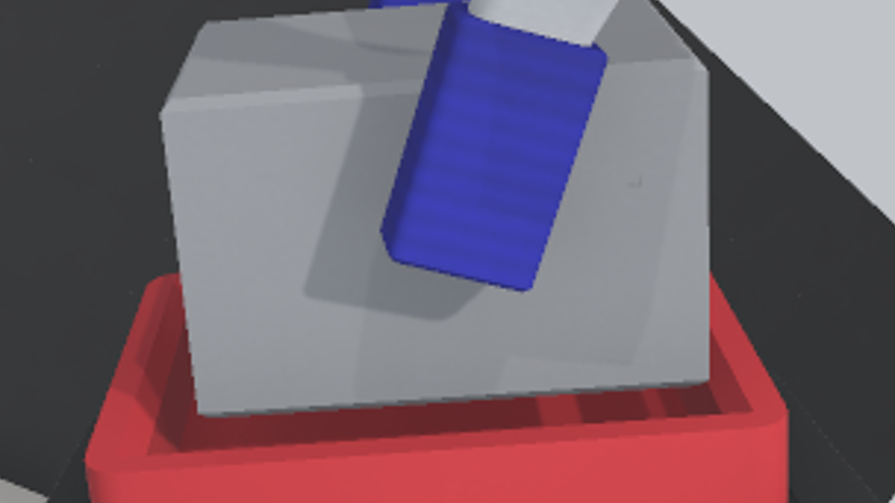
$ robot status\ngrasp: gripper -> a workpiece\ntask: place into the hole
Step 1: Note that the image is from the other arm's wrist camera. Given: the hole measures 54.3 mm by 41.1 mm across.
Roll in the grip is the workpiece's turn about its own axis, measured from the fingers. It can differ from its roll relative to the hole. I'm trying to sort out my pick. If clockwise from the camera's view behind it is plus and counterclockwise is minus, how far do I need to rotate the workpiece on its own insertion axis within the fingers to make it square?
-6°
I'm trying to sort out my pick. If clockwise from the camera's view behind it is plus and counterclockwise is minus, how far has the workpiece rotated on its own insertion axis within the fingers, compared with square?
6°
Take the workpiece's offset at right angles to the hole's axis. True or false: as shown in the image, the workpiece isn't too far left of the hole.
True
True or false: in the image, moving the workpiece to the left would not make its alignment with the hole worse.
True
